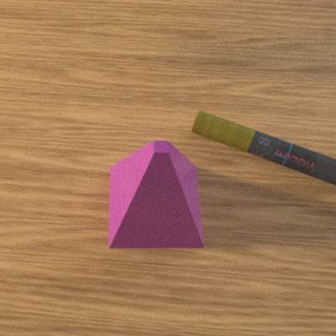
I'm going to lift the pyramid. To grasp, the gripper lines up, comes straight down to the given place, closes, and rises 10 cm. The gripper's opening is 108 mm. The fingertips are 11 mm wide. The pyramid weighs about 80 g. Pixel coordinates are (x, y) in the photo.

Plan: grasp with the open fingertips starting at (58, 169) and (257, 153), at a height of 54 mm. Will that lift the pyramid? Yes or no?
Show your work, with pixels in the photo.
Way in: clear.
The fingers overlap it by 14 mm from their tips.
Width at the pads: 18 mm
Once gripped, the pads press on it about 20° from head-on.
Weight: about 80 g
Center of mass: (156, 191), 0 mm horizontally from the middle of where it's gripped
The pads can hold that.
Answer: Yes
